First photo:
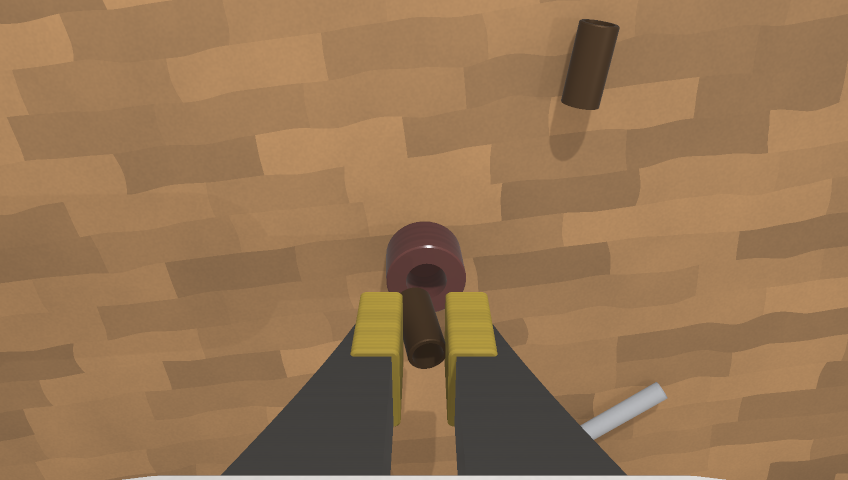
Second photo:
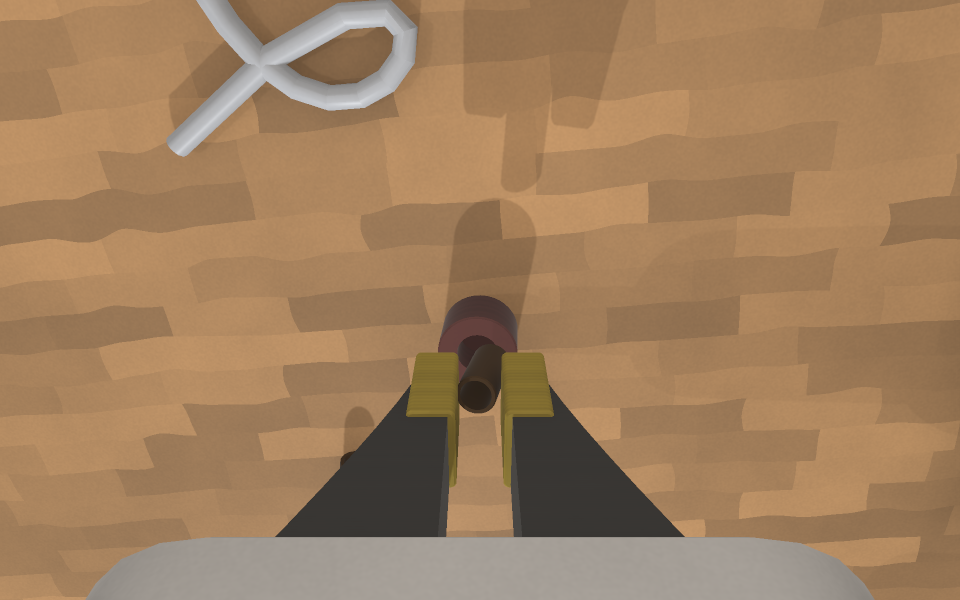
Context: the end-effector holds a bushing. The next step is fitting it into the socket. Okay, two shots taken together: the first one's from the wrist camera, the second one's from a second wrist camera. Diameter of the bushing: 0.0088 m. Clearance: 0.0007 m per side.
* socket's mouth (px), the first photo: [426, 281]
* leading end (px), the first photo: [412, 302]
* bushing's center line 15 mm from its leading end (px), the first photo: [425, 345]
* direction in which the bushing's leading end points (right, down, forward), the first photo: [-0.20, -0.55, 0.81]
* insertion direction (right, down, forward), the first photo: [-0.06, -0.48, 0.88]
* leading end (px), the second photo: [491, 361]
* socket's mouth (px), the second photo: [477, 353]
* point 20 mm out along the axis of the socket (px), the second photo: [472, 397]
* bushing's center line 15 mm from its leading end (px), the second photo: [478, 389]
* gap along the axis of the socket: 7 mm
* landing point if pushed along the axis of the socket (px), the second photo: [492, 348]
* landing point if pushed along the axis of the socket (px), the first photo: [411, 287]
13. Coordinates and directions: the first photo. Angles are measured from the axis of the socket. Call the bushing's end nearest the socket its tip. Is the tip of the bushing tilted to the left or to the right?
The tip is tilted to the left.
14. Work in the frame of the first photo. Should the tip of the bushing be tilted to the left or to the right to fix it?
The tip should be tilted to the right.
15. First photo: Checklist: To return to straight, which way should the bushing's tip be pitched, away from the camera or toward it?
The tip should be pitched 6° away from the camera.
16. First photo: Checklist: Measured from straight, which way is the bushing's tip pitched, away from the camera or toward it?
The tip is pitched 6° toward the camera.
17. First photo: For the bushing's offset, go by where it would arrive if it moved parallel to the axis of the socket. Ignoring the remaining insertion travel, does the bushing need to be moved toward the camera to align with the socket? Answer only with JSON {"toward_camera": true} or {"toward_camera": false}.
{"toward_camera": true}
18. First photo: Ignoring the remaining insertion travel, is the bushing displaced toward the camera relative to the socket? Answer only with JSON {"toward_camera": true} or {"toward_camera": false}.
{"toward_camera": false}
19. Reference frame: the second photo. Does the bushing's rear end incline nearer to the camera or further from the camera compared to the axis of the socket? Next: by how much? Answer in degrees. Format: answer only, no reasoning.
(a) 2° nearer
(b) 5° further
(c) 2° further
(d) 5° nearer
d
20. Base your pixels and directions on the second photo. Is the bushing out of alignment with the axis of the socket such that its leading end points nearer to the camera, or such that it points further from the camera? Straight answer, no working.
further
